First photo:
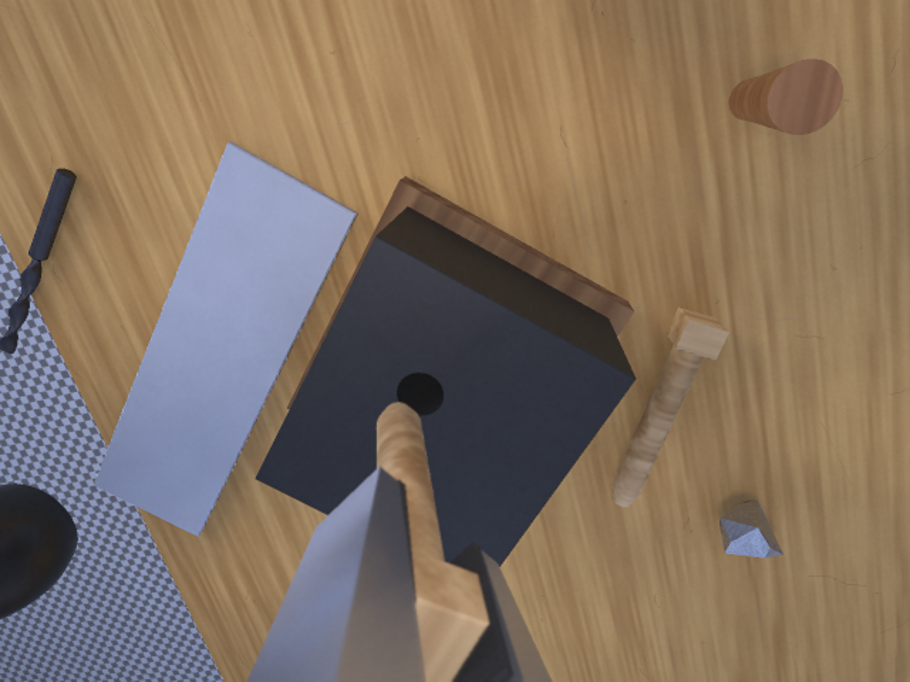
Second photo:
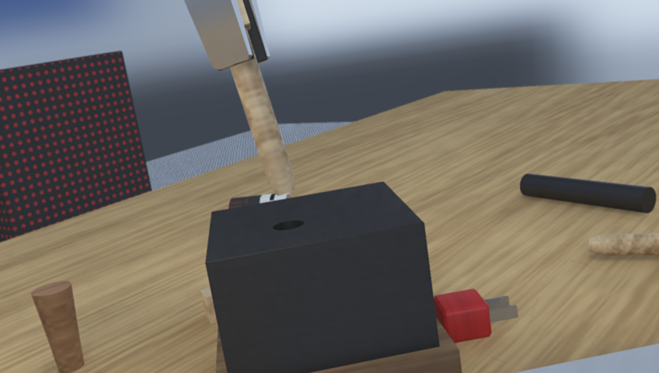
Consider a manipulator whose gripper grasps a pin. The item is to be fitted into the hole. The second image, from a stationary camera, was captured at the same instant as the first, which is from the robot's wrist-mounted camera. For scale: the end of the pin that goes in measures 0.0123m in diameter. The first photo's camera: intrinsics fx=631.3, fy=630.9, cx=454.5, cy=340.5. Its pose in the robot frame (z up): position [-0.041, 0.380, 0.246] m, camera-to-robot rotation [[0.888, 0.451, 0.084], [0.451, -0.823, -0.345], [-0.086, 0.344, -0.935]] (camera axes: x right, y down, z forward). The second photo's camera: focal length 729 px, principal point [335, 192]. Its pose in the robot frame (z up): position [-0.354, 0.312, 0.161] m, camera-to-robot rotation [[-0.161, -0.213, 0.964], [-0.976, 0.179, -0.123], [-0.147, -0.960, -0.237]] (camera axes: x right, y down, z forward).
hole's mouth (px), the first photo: [420, 394]
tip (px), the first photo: [398, 415]
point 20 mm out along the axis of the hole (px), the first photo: [410, 424]
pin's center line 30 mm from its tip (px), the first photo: [402, 466]
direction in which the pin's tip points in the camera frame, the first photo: [-0.12, -0.29, 0.95]
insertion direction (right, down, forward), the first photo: [0.09, -0.34, 0.93]
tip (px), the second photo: [285, 192]
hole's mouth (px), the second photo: [288, 225]
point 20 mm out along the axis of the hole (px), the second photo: [281, 183]
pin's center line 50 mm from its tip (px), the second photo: [251, 87]
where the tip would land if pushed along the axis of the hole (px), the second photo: [291, 226]
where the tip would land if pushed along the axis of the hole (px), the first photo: [407, 391]
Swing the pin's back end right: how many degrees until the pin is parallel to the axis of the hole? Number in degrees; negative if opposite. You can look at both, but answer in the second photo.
8
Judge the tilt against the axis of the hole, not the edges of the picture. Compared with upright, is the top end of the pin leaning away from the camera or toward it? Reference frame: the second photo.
away
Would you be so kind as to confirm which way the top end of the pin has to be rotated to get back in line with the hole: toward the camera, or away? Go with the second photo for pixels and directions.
Toward
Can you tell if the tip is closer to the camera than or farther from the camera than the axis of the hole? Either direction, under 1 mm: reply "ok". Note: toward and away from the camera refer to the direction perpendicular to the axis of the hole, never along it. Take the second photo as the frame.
closer
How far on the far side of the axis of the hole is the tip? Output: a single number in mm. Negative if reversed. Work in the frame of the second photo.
-3.9
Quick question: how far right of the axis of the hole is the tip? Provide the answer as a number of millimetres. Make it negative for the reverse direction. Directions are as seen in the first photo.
-4.1
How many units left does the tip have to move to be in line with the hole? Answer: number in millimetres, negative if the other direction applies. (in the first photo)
-4.1
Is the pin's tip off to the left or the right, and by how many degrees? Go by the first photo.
The left, 10°
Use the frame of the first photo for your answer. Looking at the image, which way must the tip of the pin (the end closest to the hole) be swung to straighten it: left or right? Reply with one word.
right
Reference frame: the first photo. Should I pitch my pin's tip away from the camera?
No.
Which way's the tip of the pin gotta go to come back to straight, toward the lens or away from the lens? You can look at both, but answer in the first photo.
Toward
